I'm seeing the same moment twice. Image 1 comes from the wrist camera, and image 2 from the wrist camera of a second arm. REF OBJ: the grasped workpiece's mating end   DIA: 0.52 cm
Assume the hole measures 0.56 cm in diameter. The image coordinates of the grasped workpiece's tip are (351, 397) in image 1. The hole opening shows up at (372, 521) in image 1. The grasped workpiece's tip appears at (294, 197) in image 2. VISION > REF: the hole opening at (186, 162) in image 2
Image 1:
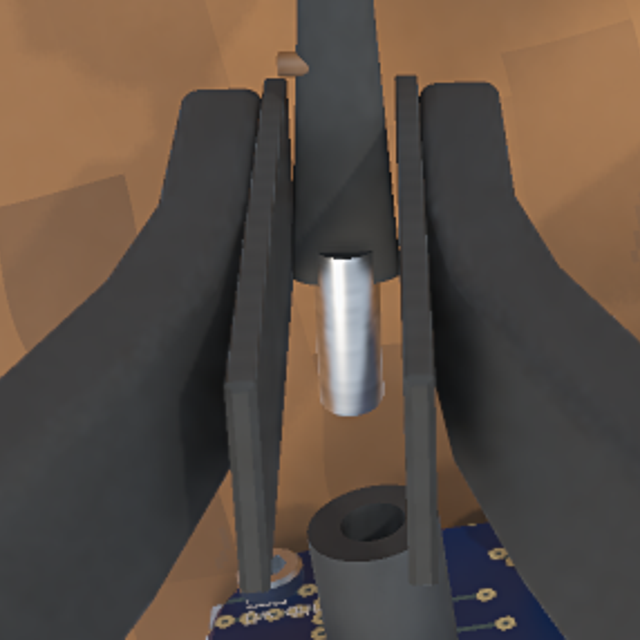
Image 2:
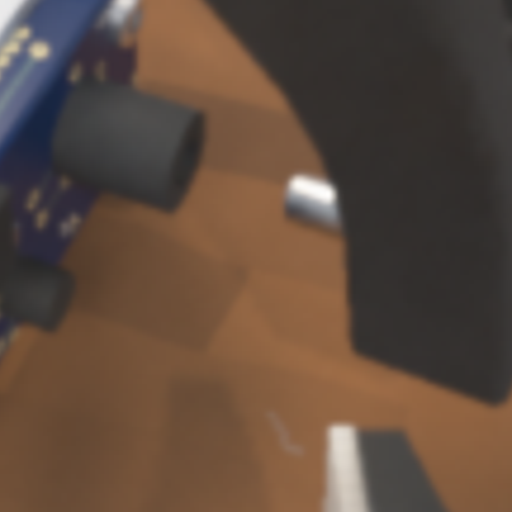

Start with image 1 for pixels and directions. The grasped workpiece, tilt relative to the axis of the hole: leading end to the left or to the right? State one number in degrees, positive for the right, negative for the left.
-6
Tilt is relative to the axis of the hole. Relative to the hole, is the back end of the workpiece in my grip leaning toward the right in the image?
Yes
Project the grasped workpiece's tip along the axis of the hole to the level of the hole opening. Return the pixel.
(372, 522)
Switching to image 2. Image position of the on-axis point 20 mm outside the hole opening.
(373, 224)
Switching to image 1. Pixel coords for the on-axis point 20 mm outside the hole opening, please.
(336, 306)
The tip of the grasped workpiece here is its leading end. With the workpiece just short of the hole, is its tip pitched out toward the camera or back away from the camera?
Back away from the camera
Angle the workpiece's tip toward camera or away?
toward
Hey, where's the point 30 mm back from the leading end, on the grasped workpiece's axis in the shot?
(337, 66)
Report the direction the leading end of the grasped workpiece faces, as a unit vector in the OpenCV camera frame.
[0.01, 0.92, 0.40]
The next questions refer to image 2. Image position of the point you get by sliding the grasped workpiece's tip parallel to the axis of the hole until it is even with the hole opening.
(186, 161)
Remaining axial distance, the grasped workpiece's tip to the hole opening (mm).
11.8 mm
